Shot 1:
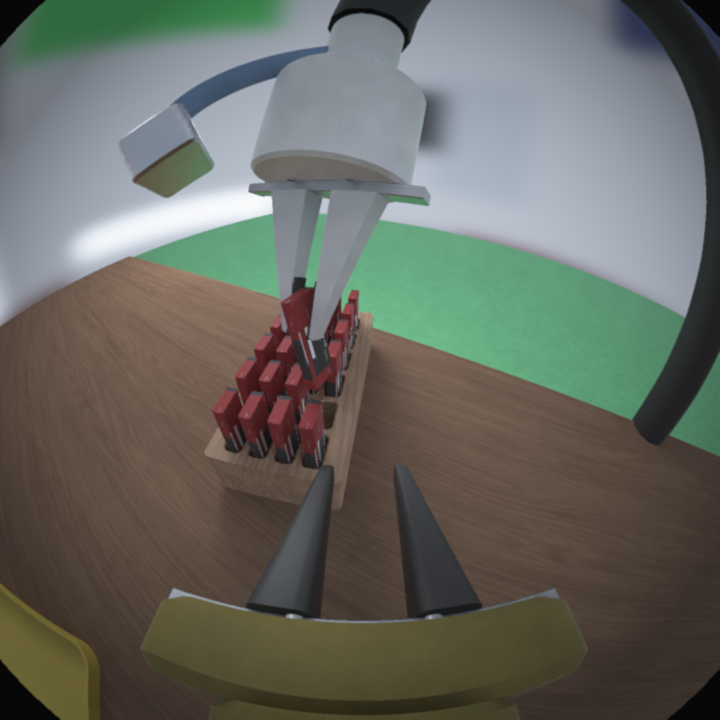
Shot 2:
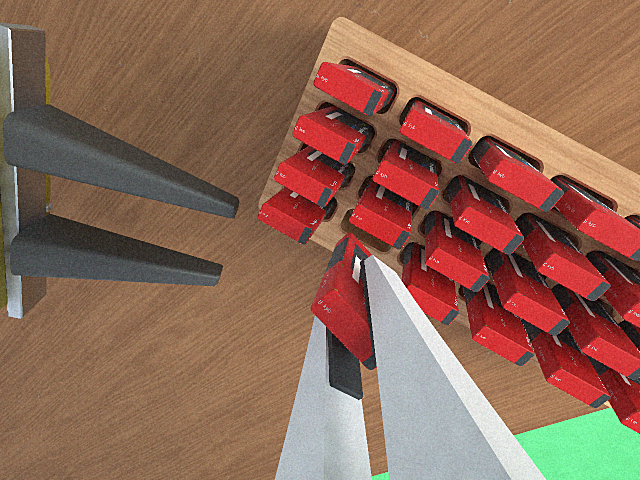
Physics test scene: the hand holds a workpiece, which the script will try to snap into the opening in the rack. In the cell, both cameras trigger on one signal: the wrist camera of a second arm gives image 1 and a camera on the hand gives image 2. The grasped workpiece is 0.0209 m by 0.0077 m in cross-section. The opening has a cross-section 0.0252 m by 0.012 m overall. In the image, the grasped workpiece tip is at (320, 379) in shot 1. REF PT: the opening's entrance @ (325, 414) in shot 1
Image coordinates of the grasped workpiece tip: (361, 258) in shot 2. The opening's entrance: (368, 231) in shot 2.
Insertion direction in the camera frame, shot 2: [0.26, -0.40, 0.88]
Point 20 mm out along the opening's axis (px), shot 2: (361, 250)
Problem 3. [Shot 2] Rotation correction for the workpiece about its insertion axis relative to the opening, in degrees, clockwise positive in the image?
-19
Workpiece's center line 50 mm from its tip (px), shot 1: (299, 302)
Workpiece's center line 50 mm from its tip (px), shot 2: (353, 322)
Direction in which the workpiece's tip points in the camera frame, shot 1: [0.15, 0.83, 0.53]
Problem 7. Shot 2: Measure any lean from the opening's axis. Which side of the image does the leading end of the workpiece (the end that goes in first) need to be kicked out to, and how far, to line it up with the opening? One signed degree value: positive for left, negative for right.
-3°
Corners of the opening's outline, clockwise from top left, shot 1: (321, 399), (338, 402), (331, 429), (312, 427)
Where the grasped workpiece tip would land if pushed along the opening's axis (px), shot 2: (371, 228)
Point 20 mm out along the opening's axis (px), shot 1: (324, 392)
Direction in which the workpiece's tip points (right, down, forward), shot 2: [0.15, -0.25, 0.96]
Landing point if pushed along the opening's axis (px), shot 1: (323, 412)
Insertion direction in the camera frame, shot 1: [-0.04, 0.81, 0.58]
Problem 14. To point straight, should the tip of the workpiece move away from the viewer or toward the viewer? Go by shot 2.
toward
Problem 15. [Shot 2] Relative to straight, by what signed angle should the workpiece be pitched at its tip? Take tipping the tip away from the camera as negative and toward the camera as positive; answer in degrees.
+10°
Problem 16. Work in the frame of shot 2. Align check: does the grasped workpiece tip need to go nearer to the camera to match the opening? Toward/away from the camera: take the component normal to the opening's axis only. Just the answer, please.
No
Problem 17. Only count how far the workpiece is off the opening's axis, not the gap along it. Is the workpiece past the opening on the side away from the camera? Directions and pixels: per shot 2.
No
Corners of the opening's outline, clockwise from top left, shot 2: (349, 206), (400, 234), (386, 255), (337, 228)
